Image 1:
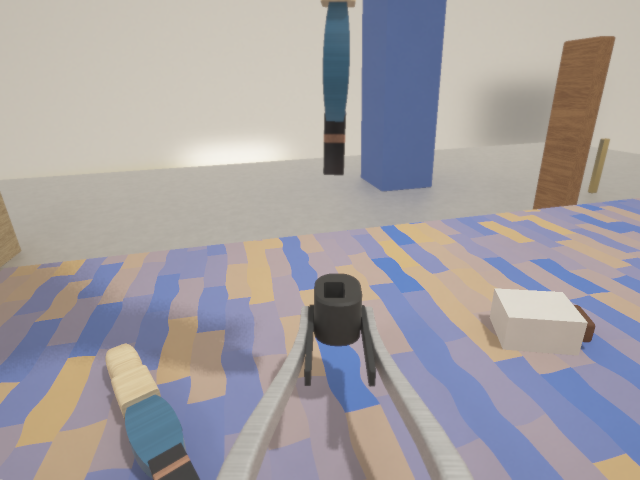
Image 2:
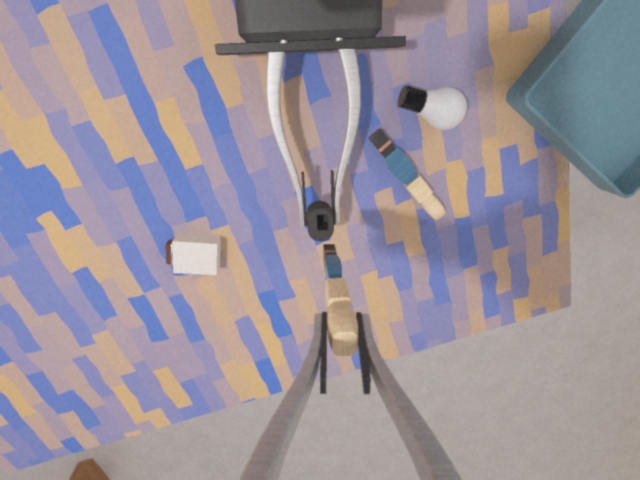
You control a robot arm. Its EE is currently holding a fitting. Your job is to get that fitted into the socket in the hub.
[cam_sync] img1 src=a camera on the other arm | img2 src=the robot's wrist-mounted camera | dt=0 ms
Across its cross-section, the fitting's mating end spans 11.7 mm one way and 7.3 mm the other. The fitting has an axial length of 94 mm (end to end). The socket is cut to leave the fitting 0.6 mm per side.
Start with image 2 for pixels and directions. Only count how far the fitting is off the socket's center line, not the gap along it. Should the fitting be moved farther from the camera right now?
No
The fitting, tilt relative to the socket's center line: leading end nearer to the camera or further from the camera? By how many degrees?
3° further
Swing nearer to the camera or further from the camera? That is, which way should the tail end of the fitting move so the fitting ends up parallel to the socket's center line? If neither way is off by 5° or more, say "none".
none
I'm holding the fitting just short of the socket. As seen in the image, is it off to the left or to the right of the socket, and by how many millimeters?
To the right, 0.7 mm
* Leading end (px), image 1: (333, 171)
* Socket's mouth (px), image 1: (334, 289)
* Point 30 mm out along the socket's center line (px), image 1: (335, 219)
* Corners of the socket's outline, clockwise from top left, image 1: (324, 282), (344, 282), (345, 298), (323, 298)
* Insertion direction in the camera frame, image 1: [-0.01, 0.93, 0.38]
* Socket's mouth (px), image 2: (322, 222)
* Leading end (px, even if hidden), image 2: (328, 252)
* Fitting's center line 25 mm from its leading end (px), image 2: (331, 269)
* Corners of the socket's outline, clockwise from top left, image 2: (316, 214), (327, 213), (328, 230), (317, 230)
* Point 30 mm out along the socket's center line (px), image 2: (325, 238)
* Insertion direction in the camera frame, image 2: [-0.06, -0.39, 0.92]
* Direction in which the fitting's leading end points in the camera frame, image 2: [-0.05, -0.34, 0.94]
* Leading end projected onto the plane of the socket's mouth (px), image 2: (324, 224)
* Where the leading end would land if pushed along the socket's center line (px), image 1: (331, 287)
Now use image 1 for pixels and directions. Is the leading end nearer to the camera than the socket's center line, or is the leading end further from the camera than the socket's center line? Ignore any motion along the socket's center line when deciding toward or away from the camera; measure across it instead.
Further
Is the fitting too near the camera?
No
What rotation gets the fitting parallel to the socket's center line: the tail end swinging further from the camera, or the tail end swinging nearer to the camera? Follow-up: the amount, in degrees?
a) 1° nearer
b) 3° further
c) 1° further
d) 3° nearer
b
